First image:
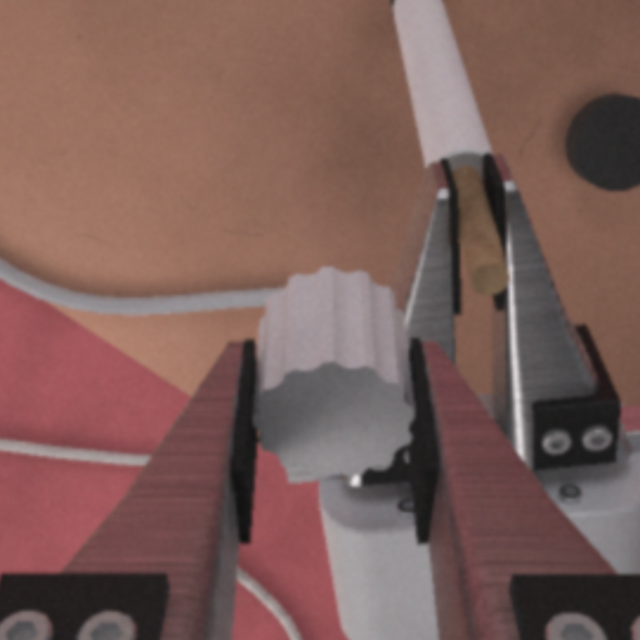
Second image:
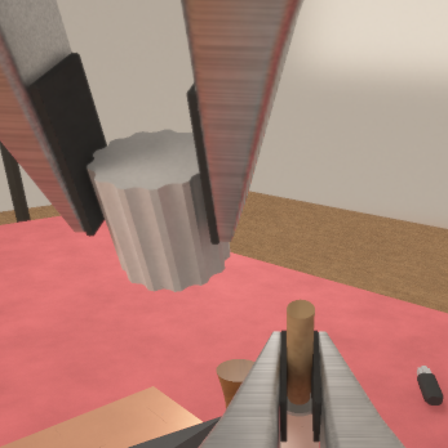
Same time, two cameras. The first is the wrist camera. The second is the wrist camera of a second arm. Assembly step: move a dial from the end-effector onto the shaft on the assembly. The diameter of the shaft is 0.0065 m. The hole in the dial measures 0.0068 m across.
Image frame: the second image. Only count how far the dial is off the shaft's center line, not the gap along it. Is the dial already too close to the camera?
No

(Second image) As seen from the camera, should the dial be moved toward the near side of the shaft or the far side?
near

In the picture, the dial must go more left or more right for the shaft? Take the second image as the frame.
More right
